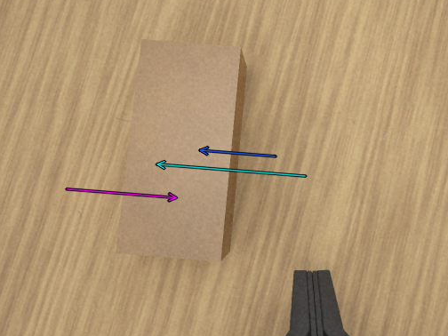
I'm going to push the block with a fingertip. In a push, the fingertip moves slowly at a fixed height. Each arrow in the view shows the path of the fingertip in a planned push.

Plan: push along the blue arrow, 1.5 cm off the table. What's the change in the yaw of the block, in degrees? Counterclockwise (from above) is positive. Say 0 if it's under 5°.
0
